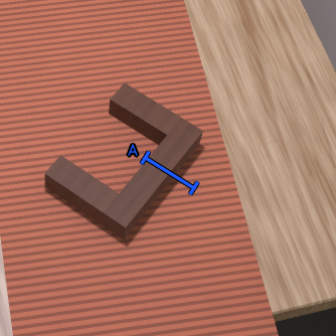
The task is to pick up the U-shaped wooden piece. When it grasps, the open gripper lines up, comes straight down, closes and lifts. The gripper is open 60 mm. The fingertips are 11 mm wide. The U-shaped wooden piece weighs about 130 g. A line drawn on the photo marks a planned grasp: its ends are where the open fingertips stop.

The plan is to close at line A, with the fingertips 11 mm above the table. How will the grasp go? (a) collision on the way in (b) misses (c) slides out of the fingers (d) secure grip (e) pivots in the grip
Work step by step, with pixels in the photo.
Open fingertips: (145, 157) and (193, 188)
Way in: clear.
The fingers overlap it by 17 mm from their tips.
Width at the pads: 26 mm
Once gripped, the pads press on it head-on.
Weight: about 130 g
Center of mass: (132, 164), 30 mm horizontally from the middle of where it's gripped
The pads can hold that.
Answer: d
